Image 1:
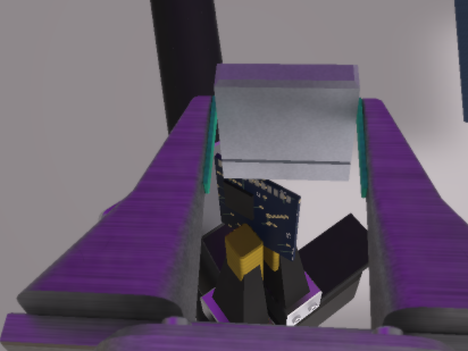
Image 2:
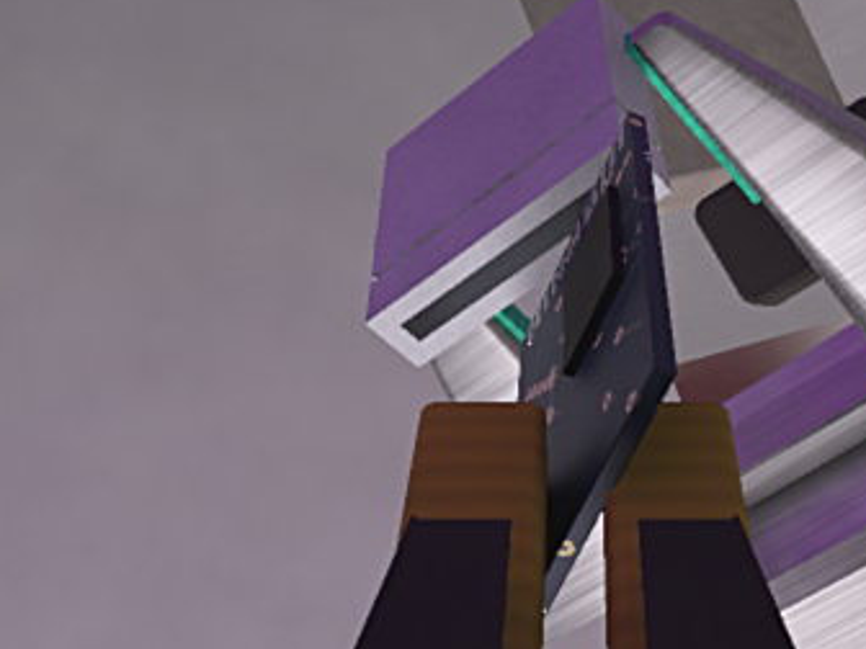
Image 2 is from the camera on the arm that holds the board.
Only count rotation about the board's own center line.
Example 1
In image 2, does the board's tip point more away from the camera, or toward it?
away

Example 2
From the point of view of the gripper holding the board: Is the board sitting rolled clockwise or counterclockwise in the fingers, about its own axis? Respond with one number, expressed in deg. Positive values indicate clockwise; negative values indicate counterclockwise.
22.3

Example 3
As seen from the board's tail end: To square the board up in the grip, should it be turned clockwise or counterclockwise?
counterclockwise
